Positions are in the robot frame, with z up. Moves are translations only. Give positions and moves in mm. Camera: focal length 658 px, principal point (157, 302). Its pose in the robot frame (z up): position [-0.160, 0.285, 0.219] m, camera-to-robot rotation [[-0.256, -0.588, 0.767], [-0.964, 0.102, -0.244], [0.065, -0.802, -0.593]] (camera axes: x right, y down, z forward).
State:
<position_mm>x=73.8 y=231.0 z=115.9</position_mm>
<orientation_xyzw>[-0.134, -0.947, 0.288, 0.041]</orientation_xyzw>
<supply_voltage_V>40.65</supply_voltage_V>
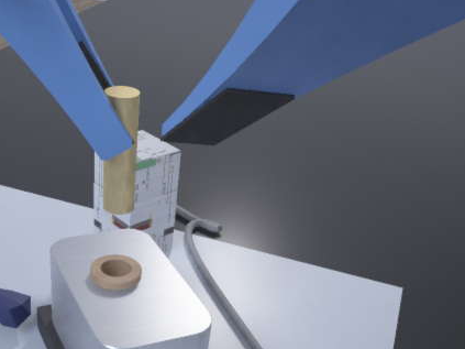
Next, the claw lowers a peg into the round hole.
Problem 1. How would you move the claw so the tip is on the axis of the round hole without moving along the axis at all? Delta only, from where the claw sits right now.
x=0.0 y=0.2 z=0.0
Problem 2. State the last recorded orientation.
[-0.134, -0.947, 0.288, 0.041]
